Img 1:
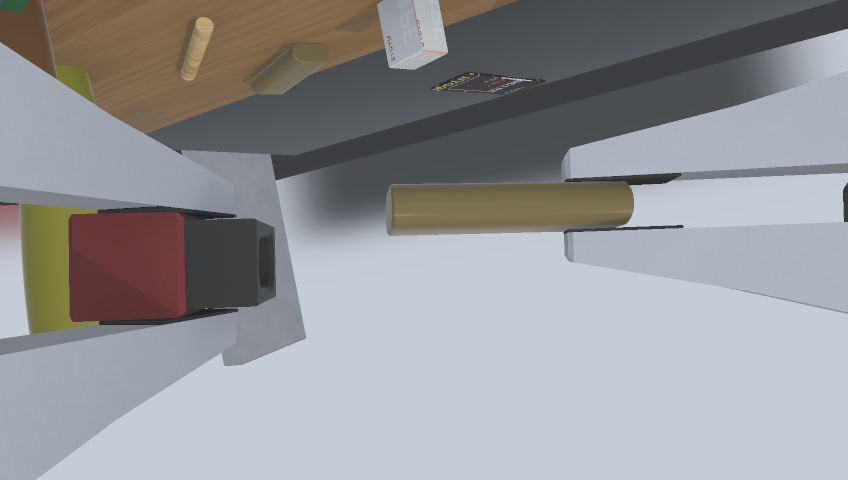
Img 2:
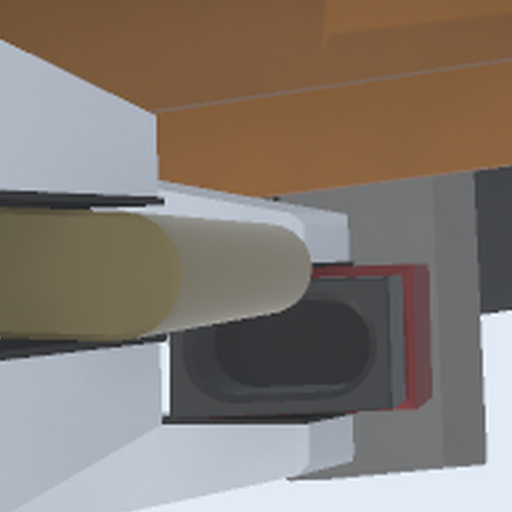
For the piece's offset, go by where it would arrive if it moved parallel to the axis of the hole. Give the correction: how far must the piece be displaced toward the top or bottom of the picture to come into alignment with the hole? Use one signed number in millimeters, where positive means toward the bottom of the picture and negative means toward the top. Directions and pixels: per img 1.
+11.1 mm

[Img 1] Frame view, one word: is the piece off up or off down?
up

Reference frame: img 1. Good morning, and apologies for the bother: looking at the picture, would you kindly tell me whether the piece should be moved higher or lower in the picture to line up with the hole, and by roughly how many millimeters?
Lower, by 11.1 mm
